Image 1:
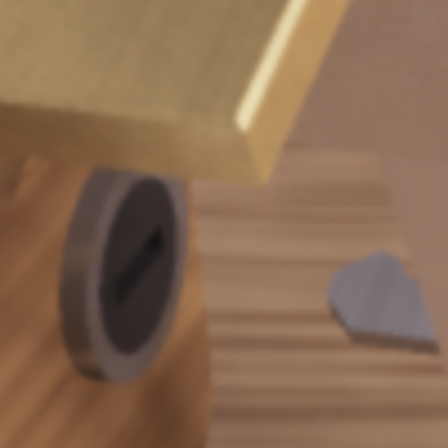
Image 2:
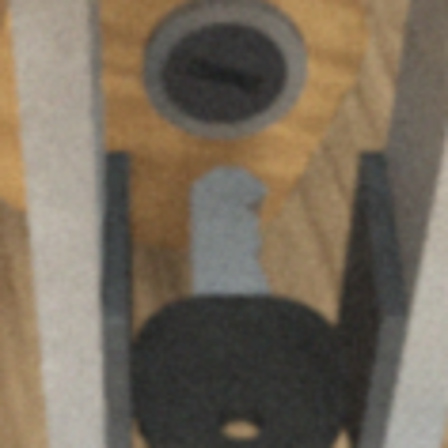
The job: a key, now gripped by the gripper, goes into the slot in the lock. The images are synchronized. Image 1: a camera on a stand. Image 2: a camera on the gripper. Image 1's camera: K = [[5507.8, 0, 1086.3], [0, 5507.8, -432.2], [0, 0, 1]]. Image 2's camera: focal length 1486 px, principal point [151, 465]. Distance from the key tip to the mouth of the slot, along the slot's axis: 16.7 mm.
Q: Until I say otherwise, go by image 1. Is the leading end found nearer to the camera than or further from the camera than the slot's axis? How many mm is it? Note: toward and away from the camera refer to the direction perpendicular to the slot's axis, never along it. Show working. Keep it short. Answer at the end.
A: Image 1: leading end at [333, 290], slot at [138, 265]
Image 2: leading end at [229, 174], slot at [224, 75]
Let g be the gap along the axis, d the offset away from image 1's camera, and s the offset downward in image 1
s ≈ 0.0 mm
In image 1 it looks 15.3 mm out along the axis: 0.92 g + 0.4 d = 15.3
In image 2 it looks 0.0 mm across the axis (right is positive): 0.52 d - 0.85 s = 0.0
Solving: g = 16.6 mm, d = 0.0 mm
=> 0.0 mm

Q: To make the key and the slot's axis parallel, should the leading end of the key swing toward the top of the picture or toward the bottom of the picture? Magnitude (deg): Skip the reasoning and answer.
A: 0 deg

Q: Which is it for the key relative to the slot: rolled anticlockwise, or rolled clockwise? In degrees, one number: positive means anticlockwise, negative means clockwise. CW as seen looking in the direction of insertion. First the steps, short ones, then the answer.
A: Across its leading end, its midline runs from [328, 303] to [338, 278]
Matched to the slot, that would run from [327, 299] to [339, 282]
So it's rolled about 19° anticlockwise
=> 19

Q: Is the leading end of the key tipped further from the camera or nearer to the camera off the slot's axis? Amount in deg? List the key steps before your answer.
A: If it were straight, the key would be seen about 68° from end-on
It's seen about 68° from end-on
Its back end leans 68 - 68 = 0°
=> 0 deg
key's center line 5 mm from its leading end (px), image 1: [392, 298]
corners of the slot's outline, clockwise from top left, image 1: [159, 223], [163, 249], [117, 307], [114, 281]
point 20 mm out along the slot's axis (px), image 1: [372, 296]
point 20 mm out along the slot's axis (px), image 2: [230, 195]
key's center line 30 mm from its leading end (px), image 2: [239, 388]
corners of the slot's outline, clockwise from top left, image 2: [192, 56], [264, 76], [256, 93], [184, 73]
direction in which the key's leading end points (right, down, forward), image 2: [0.00, -0.80, 0.61]
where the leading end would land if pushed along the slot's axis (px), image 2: [224, 74]
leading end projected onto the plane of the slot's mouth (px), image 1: [138, 265]

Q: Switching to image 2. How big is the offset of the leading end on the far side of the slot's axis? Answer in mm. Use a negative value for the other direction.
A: -0.1

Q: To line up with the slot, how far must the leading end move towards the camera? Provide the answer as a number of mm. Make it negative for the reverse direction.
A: -0.1
